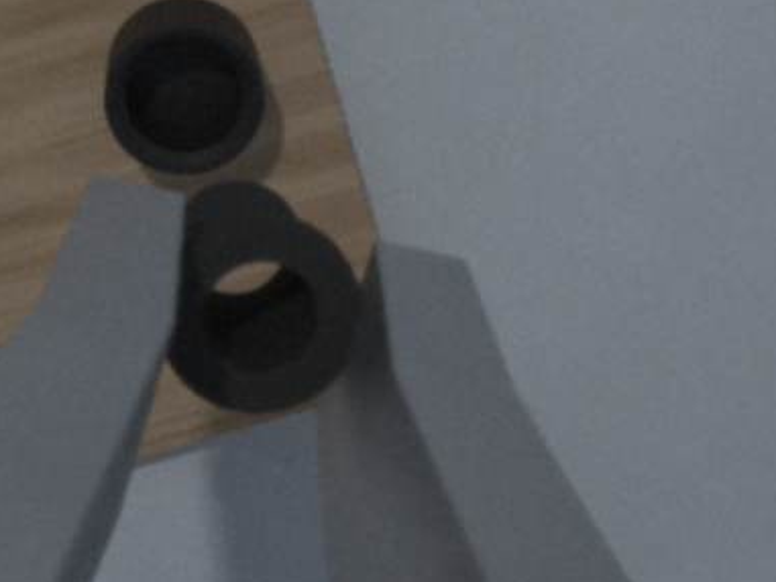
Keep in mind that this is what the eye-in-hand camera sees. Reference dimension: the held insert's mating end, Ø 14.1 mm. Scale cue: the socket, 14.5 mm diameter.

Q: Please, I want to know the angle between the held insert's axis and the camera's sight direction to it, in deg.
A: 19
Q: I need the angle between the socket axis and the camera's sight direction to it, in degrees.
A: 20
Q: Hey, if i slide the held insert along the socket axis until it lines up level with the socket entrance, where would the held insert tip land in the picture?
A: (224,133)
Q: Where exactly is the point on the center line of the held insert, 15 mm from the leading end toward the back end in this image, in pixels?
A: (252,292)
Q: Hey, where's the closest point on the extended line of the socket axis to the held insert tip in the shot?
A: (188,208)
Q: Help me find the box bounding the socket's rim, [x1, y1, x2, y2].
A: [125, 46, 243, 156]
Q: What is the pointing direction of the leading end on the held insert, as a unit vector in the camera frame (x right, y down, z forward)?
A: [-0.12, -0.23, 0.97]
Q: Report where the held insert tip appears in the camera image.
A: (235,244)
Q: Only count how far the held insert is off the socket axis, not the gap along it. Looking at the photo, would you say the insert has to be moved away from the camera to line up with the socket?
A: No
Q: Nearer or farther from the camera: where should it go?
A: nearer
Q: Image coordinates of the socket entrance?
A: (184,102)
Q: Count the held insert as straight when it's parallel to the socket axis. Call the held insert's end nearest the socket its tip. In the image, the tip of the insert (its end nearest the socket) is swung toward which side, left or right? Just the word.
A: left
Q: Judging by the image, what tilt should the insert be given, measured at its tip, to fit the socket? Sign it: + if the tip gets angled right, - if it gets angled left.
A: 4°
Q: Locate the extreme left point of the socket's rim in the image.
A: (125,106)
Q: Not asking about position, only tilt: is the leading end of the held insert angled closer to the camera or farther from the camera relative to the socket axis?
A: farther
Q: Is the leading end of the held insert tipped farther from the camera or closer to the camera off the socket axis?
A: farther
